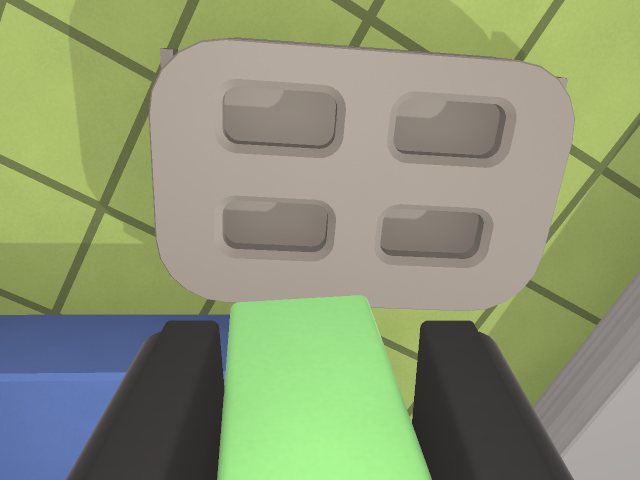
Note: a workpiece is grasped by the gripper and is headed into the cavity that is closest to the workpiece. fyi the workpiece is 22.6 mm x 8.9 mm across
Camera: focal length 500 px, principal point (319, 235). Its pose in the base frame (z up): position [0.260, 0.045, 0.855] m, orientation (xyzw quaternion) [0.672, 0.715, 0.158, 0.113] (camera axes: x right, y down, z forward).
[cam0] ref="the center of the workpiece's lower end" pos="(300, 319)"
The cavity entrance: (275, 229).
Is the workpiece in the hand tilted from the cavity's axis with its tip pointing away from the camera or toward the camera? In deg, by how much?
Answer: 4 deg toward

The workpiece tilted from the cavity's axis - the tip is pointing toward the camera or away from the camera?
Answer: Toward

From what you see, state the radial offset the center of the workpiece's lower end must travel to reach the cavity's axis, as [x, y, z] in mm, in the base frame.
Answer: [3.1, -5.6, 0.0]

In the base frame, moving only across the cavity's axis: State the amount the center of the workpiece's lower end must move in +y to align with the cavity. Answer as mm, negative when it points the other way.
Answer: -5.6

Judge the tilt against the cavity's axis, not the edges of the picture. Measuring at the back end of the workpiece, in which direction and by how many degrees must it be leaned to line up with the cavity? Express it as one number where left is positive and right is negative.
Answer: +4°

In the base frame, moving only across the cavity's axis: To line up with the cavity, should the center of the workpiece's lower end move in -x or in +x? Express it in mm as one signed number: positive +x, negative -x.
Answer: 3.1

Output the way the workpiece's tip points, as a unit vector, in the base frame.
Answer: [-0.07, -0.07, -1.00]

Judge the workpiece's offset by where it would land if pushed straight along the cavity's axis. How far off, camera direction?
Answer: 3.0 mm too close to the camera.

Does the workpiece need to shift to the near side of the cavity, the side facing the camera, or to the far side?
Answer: far

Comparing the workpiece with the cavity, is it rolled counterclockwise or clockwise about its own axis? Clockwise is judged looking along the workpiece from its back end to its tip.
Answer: Counterclockwise

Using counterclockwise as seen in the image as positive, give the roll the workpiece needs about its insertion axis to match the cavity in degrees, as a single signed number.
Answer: -4

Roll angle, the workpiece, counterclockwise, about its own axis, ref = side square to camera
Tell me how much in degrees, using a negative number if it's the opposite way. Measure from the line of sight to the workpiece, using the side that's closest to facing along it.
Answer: -6
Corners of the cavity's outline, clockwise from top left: (221, 202), (329, 207), (325, 255), (221, 251)
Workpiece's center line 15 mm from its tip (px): (308, 383)
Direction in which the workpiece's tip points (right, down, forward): [-0.11, -0.44, 0.89]
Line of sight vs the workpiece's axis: 36 deg
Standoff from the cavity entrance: 48.1 mm
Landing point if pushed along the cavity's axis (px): (297, 219)
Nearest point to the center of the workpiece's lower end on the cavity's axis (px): (266, 334)
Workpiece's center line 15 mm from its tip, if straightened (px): (301, 377)
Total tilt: 5 deg
